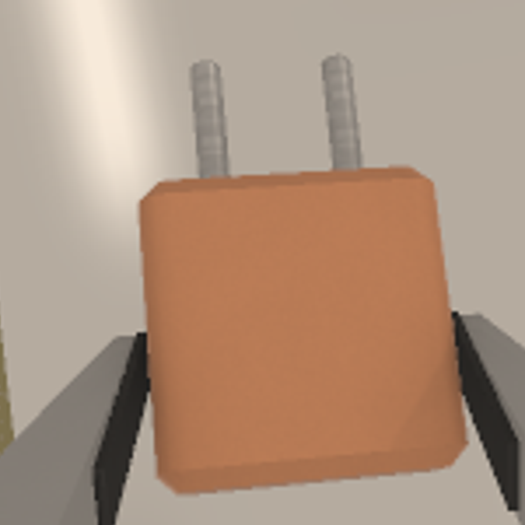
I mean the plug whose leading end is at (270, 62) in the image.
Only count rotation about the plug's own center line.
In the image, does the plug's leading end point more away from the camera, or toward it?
away
